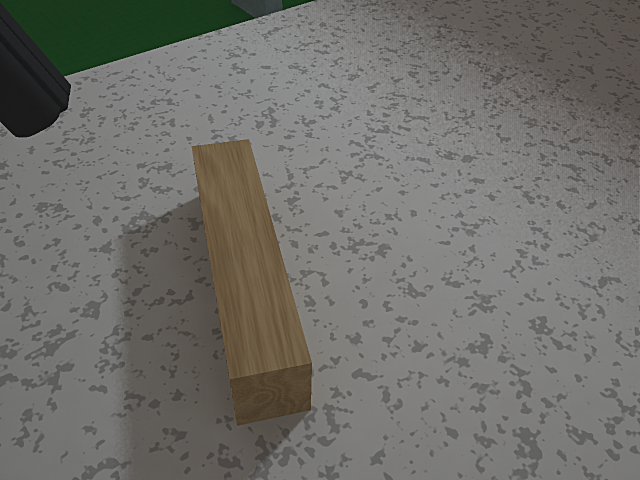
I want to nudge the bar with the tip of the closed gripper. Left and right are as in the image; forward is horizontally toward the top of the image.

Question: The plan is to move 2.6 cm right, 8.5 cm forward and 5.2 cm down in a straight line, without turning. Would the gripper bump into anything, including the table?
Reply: No
